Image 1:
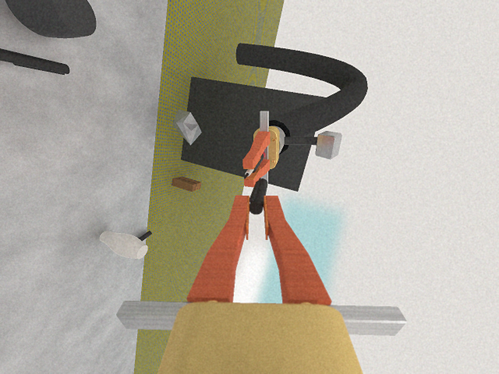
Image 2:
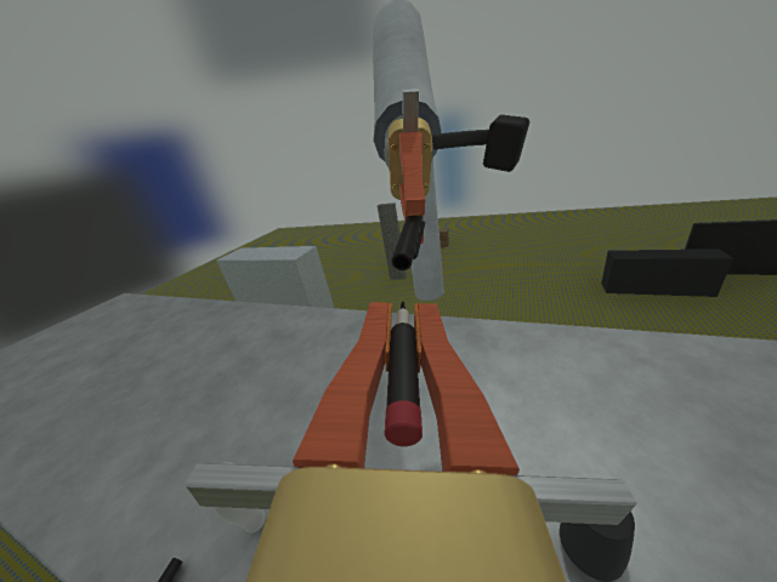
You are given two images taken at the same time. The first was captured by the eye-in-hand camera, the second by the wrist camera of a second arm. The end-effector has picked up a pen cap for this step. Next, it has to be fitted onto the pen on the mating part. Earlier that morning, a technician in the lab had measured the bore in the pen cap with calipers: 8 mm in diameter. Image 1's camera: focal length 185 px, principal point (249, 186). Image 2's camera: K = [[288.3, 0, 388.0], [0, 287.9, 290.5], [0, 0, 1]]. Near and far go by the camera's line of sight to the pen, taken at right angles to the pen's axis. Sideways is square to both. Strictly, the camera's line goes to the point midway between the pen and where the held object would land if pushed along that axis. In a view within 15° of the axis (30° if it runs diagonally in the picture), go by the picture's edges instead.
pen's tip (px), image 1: (244, 177)
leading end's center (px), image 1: (262, 183)
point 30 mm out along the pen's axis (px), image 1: (235, 191)
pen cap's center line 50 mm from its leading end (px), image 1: (256, 204)
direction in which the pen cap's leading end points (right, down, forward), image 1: [0.16, -0.35, 0.93]
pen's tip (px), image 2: (402, 302)
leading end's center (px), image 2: (401, 262)
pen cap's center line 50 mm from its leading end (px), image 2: (413, 221)
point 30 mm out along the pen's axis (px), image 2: (402, 276)
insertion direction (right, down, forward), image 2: [-0.04, 0.52, -0.86]
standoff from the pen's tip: 6.0 mm
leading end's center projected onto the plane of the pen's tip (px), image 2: (401, 267)
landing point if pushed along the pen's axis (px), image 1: (263, 180)
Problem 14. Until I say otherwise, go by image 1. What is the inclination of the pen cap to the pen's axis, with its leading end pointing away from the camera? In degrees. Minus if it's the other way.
+12
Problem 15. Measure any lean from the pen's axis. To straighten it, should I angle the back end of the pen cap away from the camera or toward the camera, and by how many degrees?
Away from the camera, 12 degrees
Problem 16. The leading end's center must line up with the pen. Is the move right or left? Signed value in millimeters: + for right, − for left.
-19.4
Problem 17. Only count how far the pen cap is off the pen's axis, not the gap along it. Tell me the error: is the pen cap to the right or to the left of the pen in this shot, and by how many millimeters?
To the right, 19.4 millimeters
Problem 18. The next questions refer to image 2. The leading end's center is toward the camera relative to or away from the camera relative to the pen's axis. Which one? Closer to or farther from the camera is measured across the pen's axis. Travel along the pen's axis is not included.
toward
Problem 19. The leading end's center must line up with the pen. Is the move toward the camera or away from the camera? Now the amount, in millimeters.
away, 21.5 mm
